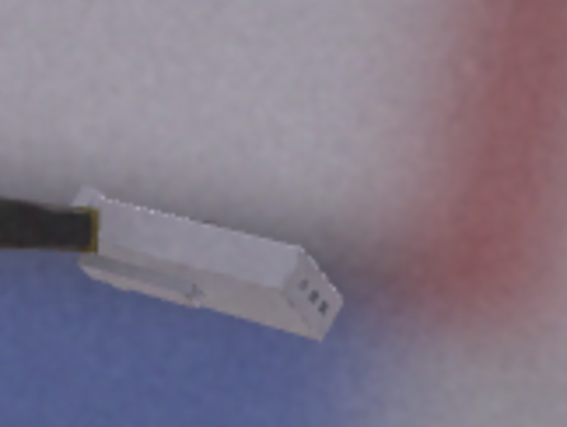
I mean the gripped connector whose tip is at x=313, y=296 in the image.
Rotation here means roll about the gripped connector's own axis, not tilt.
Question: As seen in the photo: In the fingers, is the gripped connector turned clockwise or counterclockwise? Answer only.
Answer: Clockwise
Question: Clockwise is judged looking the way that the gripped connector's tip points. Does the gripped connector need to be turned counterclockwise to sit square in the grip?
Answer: No
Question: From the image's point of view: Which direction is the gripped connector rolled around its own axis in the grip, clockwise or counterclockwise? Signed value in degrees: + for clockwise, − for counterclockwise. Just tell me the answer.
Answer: 29
